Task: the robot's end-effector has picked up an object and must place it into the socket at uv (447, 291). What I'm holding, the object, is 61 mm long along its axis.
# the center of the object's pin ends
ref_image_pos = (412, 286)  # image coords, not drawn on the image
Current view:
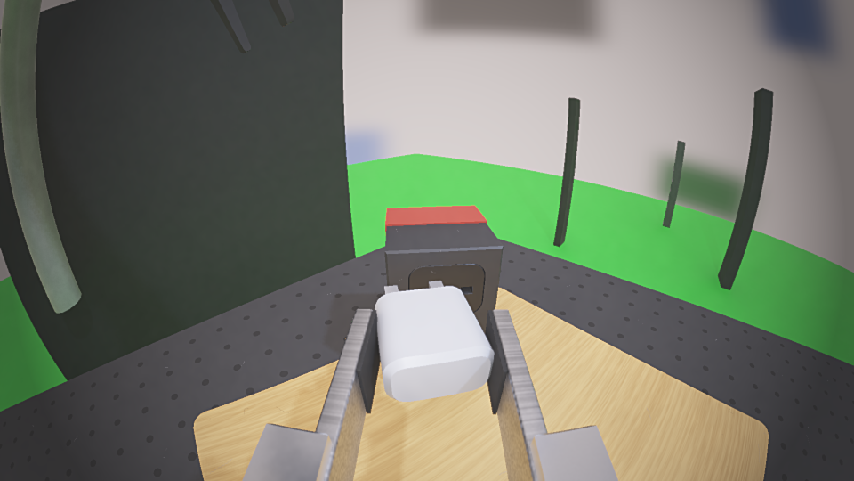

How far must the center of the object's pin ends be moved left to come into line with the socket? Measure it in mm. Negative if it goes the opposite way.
-17
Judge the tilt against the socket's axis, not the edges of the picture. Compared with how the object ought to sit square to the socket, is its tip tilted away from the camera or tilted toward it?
Toward it
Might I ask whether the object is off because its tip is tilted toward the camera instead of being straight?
Yes
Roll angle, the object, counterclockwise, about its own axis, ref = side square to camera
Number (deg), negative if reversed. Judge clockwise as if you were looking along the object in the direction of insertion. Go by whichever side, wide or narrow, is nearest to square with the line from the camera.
-12
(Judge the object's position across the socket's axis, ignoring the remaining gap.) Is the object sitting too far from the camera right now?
No
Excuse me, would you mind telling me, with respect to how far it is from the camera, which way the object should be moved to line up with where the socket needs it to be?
Farther from the camera
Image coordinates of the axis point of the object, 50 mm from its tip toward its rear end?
(435, 358)
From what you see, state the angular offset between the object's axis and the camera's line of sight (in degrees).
34 deg
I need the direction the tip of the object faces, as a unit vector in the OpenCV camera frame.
[-0.20, -0.41, 0.89]
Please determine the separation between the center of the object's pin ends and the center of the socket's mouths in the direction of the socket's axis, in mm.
11 mm
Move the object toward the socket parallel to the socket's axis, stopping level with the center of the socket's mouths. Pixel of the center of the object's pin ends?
(411, 275)
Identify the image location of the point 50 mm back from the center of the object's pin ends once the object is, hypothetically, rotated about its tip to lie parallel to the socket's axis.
(420, 359)
